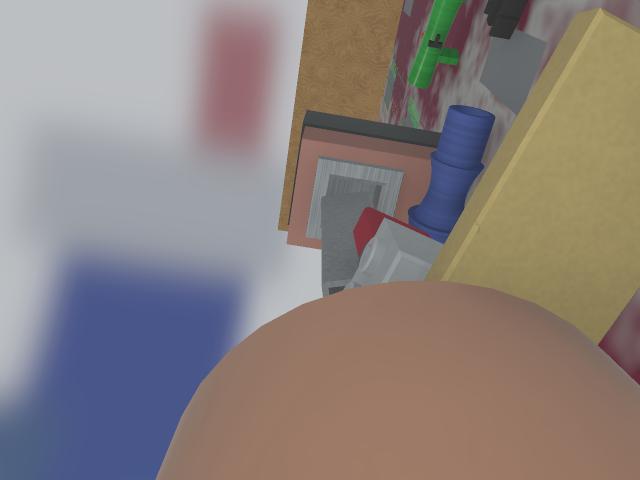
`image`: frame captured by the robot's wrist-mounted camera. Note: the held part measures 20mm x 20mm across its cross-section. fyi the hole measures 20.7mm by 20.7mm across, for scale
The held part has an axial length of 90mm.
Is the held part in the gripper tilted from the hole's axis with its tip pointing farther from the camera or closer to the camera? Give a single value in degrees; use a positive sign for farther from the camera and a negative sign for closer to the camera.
6
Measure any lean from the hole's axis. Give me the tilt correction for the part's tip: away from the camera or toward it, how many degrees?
Toward the camera, 6°
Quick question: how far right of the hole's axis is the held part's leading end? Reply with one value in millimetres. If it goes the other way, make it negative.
-3.1
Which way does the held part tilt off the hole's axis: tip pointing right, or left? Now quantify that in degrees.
Left, 2°
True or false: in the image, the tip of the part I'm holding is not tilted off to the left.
False
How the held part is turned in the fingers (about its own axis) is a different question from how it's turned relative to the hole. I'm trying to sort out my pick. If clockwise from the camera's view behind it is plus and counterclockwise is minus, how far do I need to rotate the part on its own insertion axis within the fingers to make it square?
32°
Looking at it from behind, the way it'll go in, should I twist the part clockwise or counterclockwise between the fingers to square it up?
clockwise
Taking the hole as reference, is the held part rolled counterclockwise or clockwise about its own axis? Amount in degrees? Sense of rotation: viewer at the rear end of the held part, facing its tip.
Counterclockwise, 16°
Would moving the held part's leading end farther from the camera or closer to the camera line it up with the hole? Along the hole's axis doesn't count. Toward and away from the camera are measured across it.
Closer
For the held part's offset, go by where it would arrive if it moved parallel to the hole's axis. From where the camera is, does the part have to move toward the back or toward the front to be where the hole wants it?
front
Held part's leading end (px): [347, 216]
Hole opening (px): [353, 206]
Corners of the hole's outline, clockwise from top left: [333, 179], [382, 187], [372, 232], [325, 224]
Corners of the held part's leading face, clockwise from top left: [320, 196], [368, 190], [372, 236], [326, 241]
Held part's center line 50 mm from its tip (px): [355, 258]
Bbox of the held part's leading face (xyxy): [320, 190, 372, 241]
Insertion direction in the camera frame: [0.03, -0.41, 0.91]
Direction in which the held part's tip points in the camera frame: [0.00, -0.31, 0.95]
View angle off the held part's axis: 16°
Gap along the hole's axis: 4.1 mm
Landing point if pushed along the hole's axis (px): [346, 213]
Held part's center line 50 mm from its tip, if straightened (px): [350, 272]
